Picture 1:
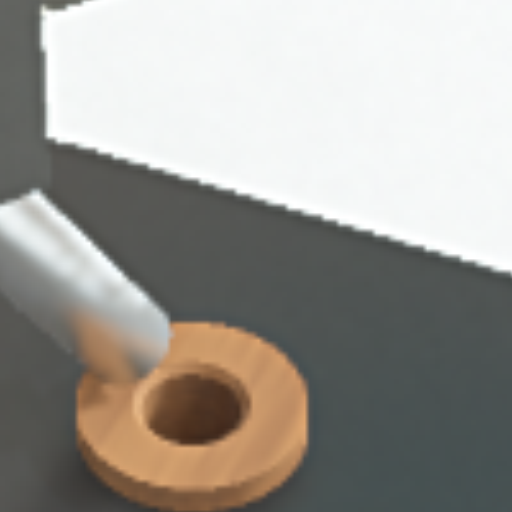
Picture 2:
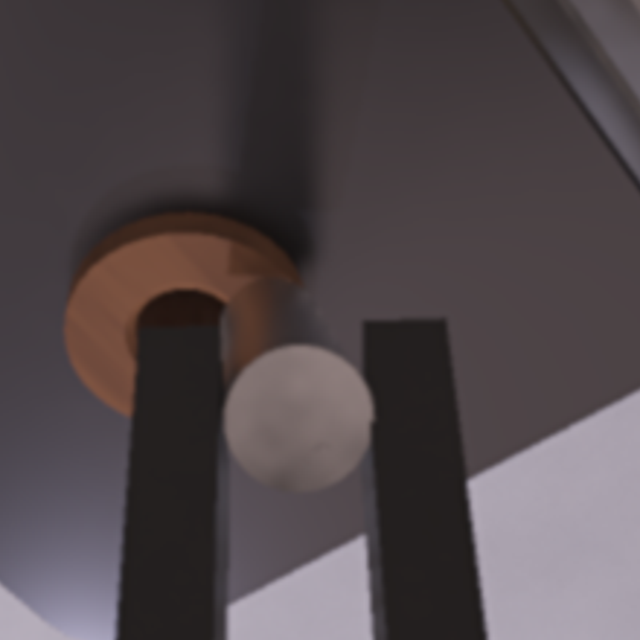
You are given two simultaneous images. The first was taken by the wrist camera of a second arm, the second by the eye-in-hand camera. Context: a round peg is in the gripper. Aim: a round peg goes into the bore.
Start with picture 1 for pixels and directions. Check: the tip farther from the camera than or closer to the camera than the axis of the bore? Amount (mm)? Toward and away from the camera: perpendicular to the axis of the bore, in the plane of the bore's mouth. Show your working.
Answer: Picture 1: tip at (129, 344), bore at (191, 403)
Picture 2: tip at (271, 328), bore at (186, 335)
Let g be the gap along the axis, d the offset away from picture 1's camera, and s the offset to the right in picture 1
s ≈ -7.1 mm
In picture 1 it looks 6.8 mm out along the axis: 0.69 g + 0.72 d + 0.01 s = 6.8
In picture 2 it looks 9.0 mm across the axis (right is positive): 0.91 d - 0.41 s = 9.0
Solving: g = 3.0 mm, d = 6.7 mm
Final answer: farther, 6.7 mm
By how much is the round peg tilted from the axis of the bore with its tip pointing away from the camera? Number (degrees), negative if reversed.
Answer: 14
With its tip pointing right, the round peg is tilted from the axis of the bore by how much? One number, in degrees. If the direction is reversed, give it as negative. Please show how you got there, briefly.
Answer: Tip at (129, 344)
20 mm back along its center line: (42, 264)
If it were straight, that would be at (125, 219)
The difference has a component of 83.4 px left
At about 8.96 px/mm, that's 83.4 / 8.96 = 9.3 mm
Its tail end leans asin(9.3 / 20) = 28° that way, so its tip points right
Final answer: 28
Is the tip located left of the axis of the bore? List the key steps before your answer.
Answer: Tip at (129, 344), bore at (191, 403)
Gap along the axis ≈ 2.9 mm
Pushed straight in, it lands at (129, 362)
Its miss has a component of 61.0 px left
Scale that way ≈ 8.65 px/mm
Offset = 61.0 / 8.65 = 7.1 mm
Final answer: yes
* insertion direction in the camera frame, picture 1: [0.10, 0.74, 0.66]
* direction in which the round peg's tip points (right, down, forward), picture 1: [0.57, 0.48, 0.66]
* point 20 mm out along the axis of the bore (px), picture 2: (181, 457)
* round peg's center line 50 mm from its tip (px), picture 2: (293, 399)
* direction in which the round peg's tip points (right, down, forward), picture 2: [0.02, -0.22, 0.98]
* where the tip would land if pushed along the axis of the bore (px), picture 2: (271, 312)
